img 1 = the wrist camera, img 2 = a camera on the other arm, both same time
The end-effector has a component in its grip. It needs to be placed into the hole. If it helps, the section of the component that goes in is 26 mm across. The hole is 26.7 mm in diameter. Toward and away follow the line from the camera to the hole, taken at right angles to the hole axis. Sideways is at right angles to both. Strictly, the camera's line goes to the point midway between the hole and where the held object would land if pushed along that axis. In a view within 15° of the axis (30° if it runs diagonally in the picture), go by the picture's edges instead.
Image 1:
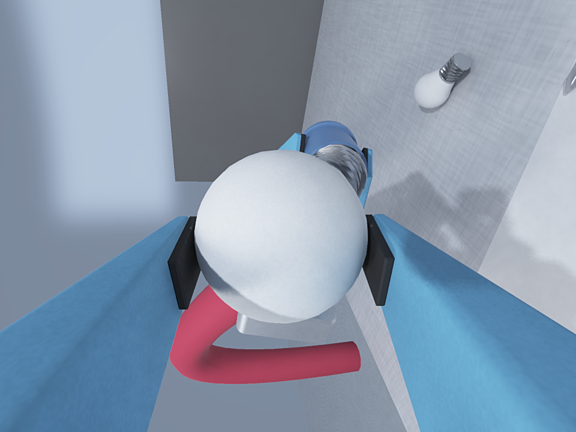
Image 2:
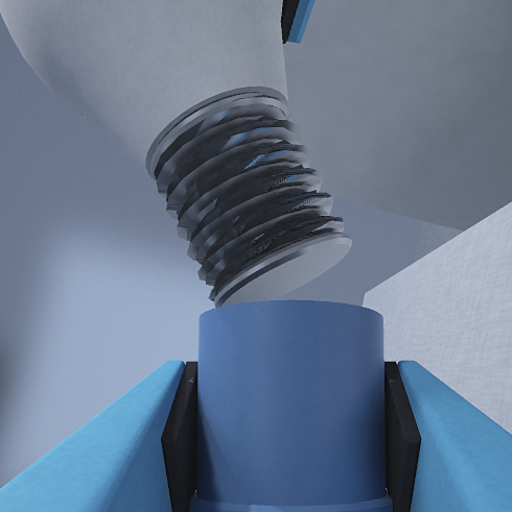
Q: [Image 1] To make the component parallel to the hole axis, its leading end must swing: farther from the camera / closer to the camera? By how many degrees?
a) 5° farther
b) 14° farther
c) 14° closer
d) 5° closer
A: c
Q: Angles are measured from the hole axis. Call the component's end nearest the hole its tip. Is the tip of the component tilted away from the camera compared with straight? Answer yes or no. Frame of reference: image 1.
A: yes
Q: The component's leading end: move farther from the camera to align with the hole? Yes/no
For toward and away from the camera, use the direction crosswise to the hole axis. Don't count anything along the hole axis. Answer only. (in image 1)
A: Yes
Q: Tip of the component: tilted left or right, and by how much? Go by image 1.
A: Right by 22°
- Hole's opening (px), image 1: (335, 173)
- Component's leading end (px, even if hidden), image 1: (337, 174)
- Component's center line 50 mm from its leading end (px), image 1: (289, 226)
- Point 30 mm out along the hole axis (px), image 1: (347, 204)
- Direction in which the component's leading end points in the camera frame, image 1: [0.41, -0.42, 0.81]
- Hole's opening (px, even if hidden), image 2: (291, 321)
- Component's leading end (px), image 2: (285, 280)
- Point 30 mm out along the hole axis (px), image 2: (291, 142)
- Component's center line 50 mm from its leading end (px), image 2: (157, 14)
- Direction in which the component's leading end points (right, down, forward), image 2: [0.43, 0.90, -0.03]
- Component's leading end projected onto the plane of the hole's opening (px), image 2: (285, 324)
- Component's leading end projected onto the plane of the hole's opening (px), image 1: (335, 167)
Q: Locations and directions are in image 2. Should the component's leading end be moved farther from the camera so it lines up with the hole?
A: No
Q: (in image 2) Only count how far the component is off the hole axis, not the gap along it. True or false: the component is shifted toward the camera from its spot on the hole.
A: False
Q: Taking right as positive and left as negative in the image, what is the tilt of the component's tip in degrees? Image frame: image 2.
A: 26°
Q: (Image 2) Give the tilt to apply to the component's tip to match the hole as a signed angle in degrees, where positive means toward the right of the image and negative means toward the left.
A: -26°
